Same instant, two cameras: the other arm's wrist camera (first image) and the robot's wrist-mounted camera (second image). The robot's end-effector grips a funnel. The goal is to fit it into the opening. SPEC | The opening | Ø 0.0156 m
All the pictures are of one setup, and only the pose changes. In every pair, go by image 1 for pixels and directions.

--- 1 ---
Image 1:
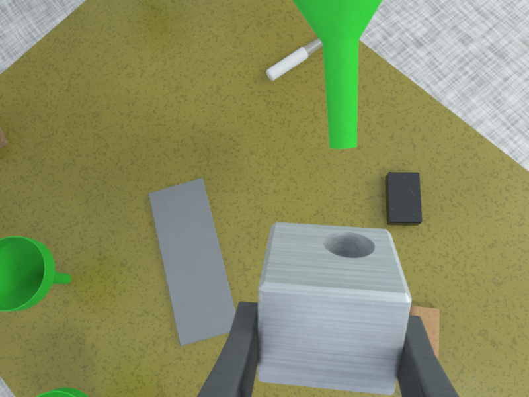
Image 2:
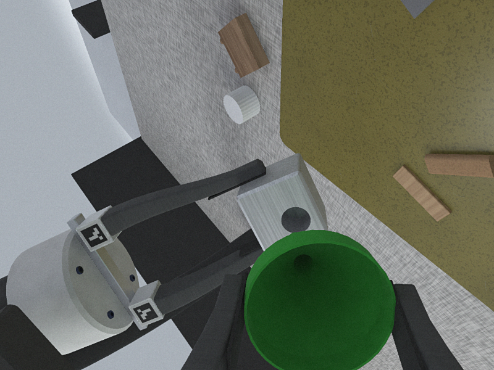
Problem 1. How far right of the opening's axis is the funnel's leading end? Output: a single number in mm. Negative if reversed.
-4
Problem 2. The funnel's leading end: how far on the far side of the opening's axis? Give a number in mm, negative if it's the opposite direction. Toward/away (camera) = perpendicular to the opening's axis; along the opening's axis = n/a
+1

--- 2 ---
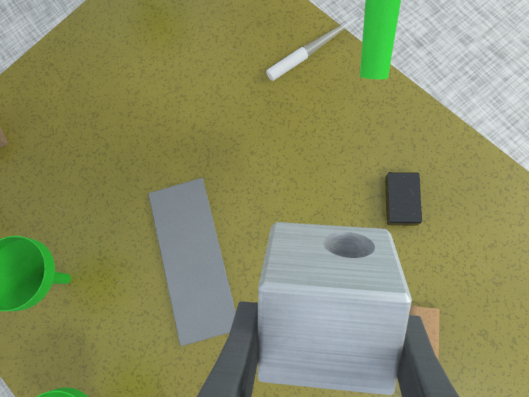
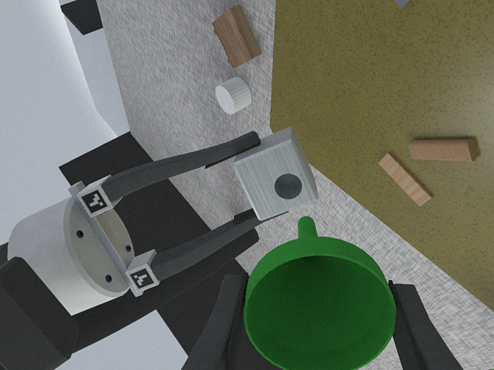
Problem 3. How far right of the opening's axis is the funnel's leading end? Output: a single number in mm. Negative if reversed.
+2
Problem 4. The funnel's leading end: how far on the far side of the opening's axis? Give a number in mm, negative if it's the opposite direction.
+8

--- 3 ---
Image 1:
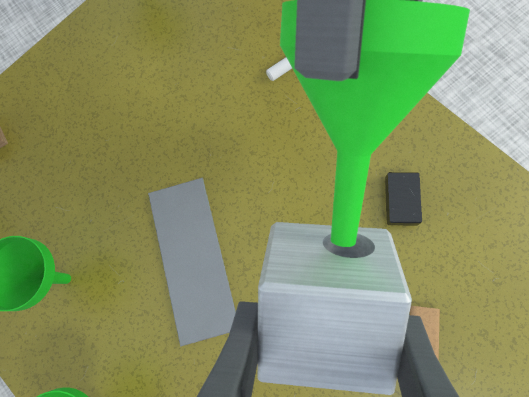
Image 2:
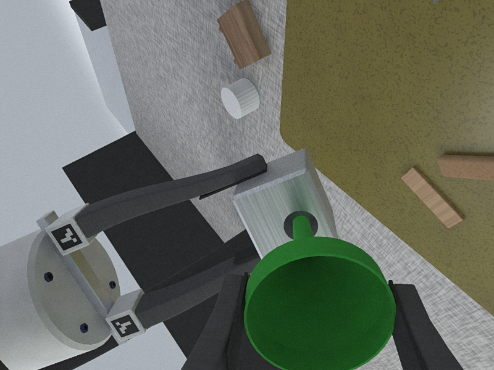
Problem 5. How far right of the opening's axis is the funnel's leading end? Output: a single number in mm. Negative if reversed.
-2
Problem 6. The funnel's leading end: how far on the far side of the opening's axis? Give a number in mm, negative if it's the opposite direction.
+1

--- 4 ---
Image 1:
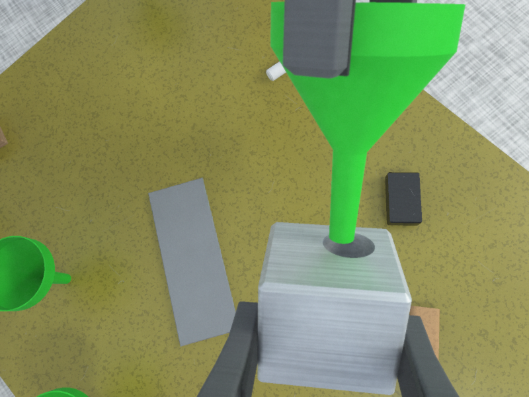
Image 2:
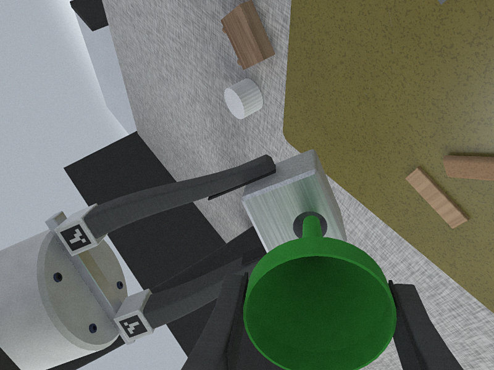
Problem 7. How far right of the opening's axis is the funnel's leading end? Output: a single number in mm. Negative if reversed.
-2
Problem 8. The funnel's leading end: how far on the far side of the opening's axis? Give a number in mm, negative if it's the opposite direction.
+1

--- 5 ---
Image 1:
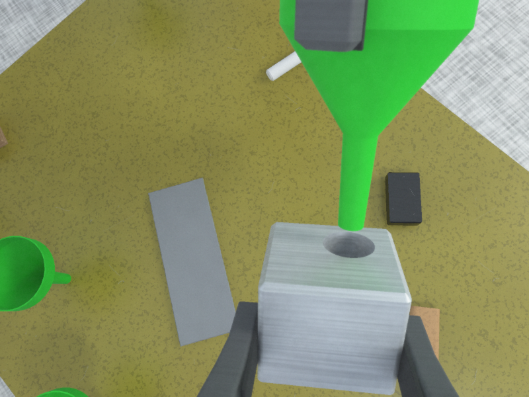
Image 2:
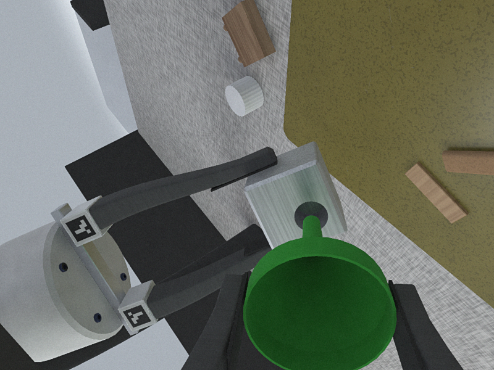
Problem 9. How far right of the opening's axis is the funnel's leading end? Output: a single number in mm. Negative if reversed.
0
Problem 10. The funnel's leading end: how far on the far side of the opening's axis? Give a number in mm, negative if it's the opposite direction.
0

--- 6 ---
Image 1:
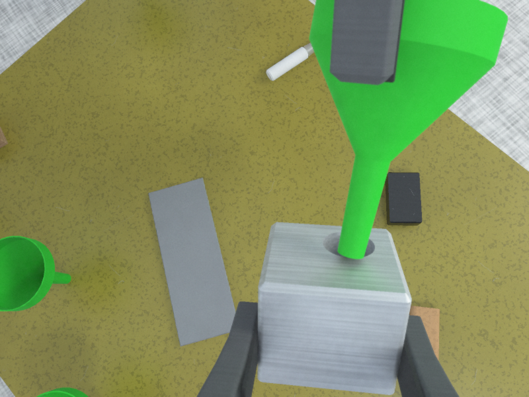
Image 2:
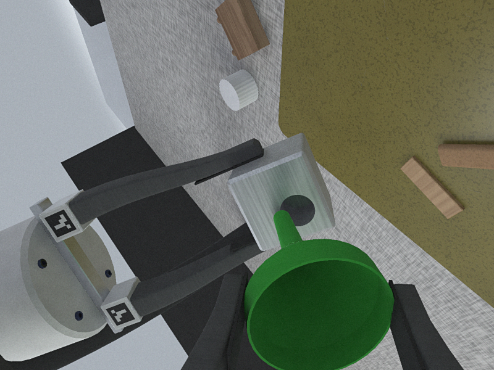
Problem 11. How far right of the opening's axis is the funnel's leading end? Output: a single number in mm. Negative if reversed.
+1
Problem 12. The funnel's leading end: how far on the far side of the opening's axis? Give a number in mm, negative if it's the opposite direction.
-8
